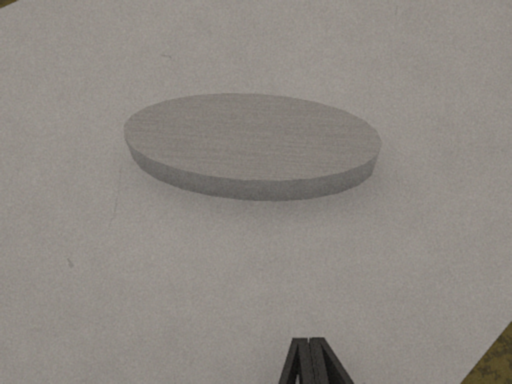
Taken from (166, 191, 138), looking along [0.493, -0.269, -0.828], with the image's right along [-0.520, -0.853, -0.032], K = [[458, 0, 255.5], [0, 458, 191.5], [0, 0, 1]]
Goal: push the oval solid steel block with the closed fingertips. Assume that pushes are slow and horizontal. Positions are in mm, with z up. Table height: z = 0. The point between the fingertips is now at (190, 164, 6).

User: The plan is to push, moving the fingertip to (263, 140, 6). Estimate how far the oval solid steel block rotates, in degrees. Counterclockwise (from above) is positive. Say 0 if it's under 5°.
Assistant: 0

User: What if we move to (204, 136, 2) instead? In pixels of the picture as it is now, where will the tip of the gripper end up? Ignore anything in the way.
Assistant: (355, 269)
